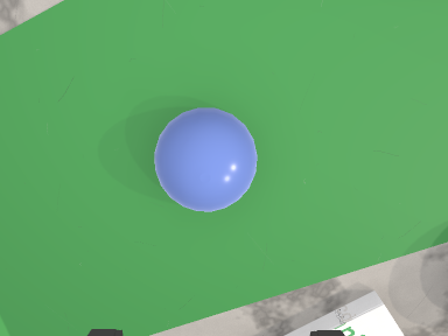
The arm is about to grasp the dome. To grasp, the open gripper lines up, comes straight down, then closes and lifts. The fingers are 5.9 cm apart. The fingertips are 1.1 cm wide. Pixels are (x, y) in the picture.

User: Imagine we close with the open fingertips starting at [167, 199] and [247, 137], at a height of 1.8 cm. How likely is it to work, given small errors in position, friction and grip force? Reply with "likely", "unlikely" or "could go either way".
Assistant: could go either way
